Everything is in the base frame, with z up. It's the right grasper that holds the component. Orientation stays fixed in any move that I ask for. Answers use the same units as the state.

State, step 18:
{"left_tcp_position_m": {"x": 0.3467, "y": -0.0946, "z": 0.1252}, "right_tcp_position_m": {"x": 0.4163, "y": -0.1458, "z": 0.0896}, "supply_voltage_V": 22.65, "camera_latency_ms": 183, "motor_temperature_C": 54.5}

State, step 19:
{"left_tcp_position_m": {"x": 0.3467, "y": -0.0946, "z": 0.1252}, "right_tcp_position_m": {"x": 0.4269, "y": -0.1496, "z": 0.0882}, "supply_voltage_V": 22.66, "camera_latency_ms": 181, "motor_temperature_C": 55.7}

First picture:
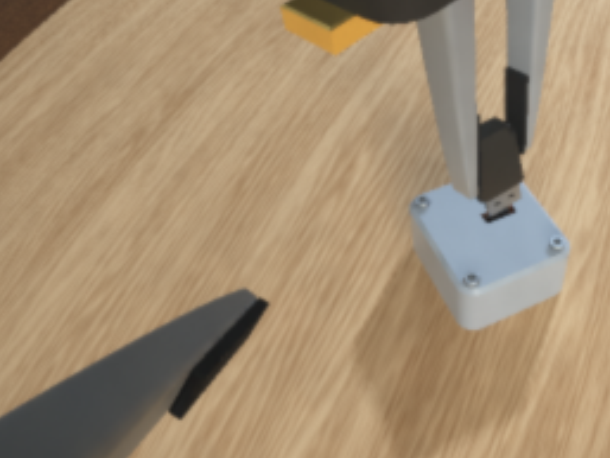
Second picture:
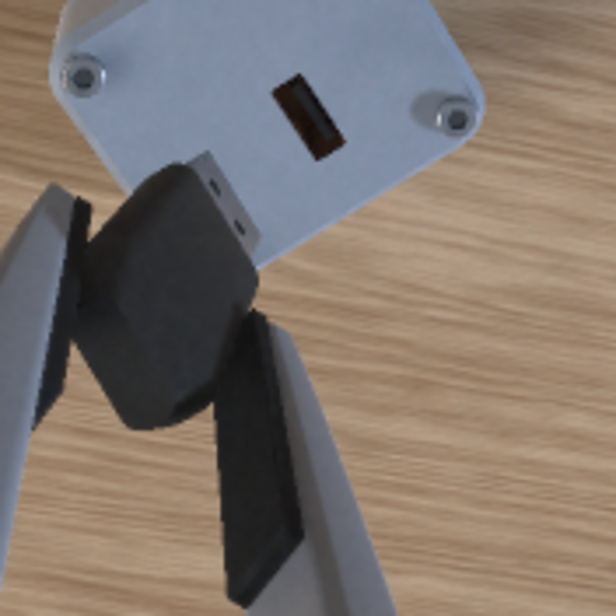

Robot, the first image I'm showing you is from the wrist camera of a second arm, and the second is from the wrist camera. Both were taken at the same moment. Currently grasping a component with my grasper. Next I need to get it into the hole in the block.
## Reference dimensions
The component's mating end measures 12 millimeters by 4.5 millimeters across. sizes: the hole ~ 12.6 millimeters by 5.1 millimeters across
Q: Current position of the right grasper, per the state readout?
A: {"x": 0.4269, "y": -0.1496, "z": 0.0882}
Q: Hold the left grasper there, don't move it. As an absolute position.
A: {"x": 0.3467, "y": -0.0946, "z": 0.1252}
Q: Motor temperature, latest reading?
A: 55.7 C
